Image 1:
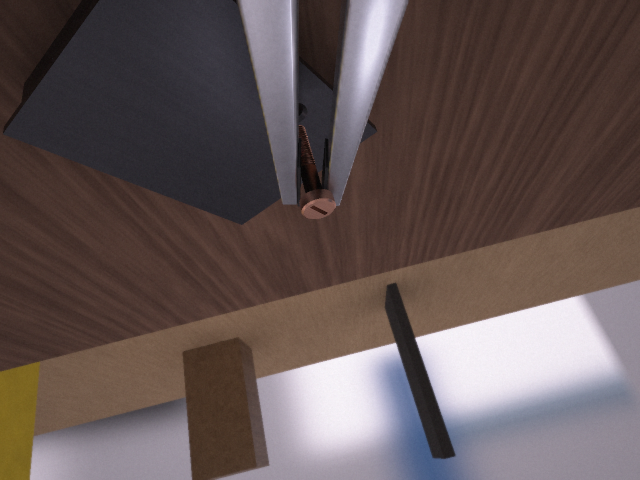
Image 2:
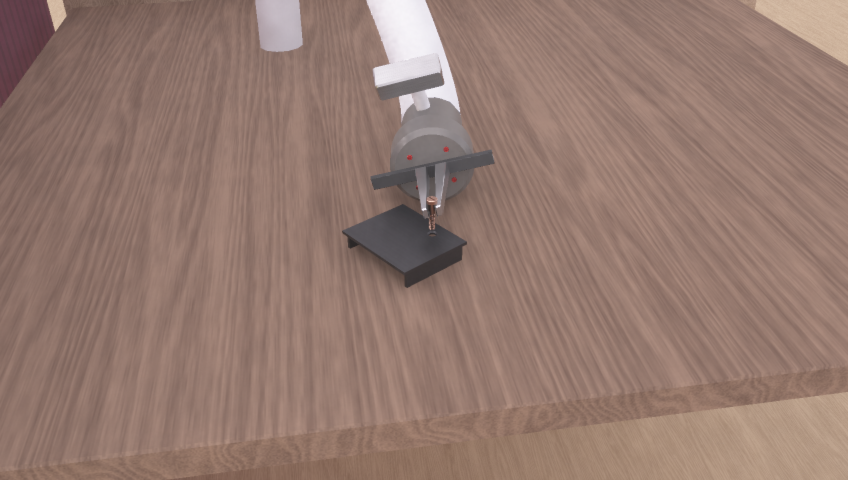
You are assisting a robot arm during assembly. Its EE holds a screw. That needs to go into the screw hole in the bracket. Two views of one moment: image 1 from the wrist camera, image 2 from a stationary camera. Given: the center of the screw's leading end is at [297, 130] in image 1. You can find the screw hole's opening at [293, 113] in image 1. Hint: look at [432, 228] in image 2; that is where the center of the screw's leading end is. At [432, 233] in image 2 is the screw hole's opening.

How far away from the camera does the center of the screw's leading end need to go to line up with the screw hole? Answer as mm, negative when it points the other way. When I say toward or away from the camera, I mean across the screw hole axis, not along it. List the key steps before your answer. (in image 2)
Image 2: leading end at [432, 228], screw hole at [432, 233]
Image 1: leading end at [297, 130], screw hole at [293, 113]
Let g be the gap along the axis, d the offset away from image 2's camera, and s the offset to the right in image 2
s ≈ 0.0 mm
In image 2 it looks 4.4 mm out along the axis: 0.84 g + 0.54 d = 4.4
In image 1 it looks 4.9 mm out along the axis: 0.71 g - 0.69 d + 0.13 s = 4.9
Solving: g = 5.9 mm, d = -1.0 mm
So: 1.0
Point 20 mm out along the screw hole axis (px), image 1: [307, 164]
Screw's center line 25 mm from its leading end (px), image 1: [315, 197]
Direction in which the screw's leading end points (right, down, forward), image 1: [-0.22, -0.86, 0.46]
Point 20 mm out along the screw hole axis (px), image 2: [432, 213]
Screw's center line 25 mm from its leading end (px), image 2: [432, 203]
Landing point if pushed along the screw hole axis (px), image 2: [432, 234]
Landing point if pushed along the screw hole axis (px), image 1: [293, 116]
